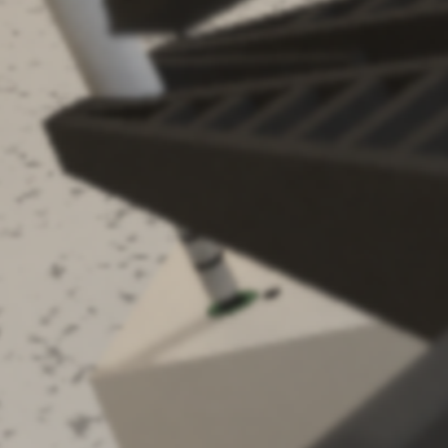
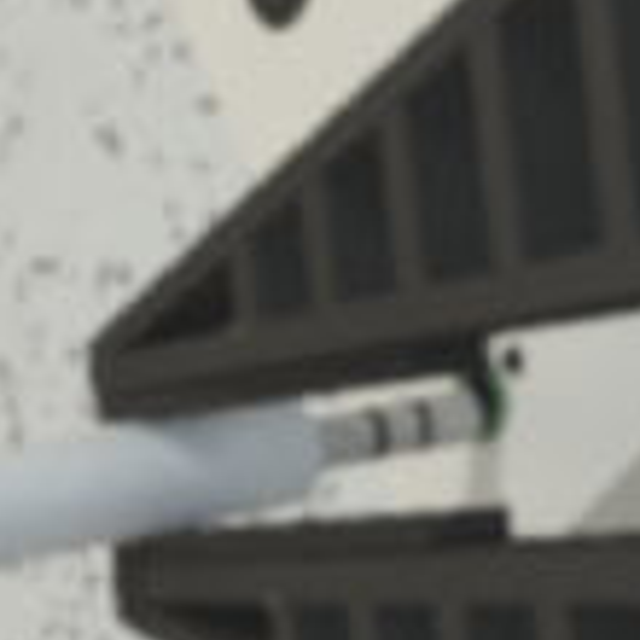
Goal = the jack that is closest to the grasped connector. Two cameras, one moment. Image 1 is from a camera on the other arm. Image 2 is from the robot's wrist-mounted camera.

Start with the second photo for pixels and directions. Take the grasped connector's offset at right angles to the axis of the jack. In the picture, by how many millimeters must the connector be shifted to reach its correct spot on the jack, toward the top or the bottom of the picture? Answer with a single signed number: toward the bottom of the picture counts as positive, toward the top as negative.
-1 mm
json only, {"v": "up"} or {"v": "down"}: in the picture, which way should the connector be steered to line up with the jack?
{"v": "up"}
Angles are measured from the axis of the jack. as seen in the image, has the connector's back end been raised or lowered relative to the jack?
it's been lowered.
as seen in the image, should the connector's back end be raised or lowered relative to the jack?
it should be raised.
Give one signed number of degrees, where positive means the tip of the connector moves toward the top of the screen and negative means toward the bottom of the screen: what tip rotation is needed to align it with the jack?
-4.4
